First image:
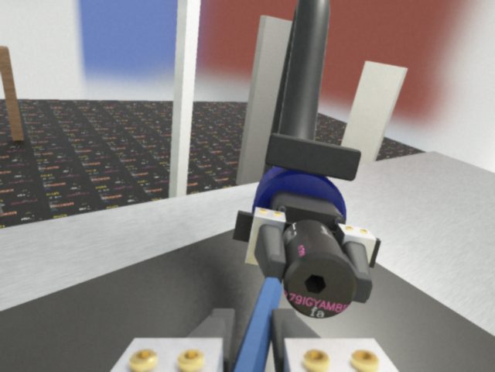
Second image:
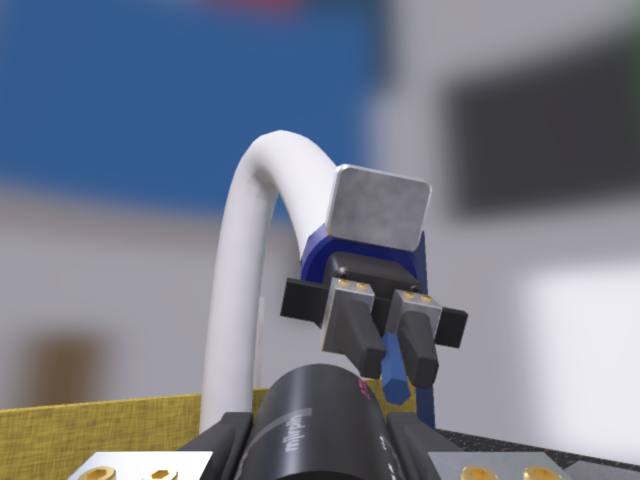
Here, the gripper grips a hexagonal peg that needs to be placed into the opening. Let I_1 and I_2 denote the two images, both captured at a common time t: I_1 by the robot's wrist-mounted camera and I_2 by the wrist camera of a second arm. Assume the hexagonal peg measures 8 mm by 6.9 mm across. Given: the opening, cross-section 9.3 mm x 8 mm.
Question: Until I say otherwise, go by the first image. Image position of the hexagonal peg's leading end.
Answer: (272, 286)
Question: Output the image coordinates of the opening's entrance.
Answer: (315, 284)
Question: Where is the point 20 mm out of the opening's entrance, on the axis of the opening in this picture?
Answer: (323, 312)
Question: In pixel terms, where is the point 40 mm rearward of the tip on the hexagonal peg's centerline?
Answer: (251, 357)
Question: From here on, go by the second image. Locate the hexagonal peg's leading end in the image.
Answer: (396, 391)
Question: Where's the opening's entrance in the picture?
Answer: (330, 418)
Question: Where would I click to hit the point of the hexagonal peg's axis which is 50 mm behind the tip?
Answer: (390, 342)
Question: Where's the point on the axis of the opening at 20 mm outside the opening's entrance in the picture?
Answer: (328, 388)
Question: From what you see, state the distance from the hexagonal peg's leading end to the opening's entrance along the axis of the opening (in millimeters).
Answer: 13 mm
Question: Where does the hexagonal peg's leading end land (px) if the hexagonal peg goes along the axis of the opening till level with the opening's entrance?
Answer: (406, 411)
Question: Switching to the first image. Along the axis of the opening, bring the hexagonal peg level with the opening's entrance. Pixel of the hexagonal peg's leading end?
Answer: (271, 271)
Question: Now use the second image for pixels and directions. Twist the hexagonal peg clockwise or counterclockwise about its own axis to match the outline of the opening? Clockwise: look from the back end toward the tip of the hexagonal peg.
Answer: clockwise
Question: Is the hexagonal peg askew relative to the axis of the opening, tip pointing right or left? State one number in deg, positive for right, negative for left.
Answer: -8.0
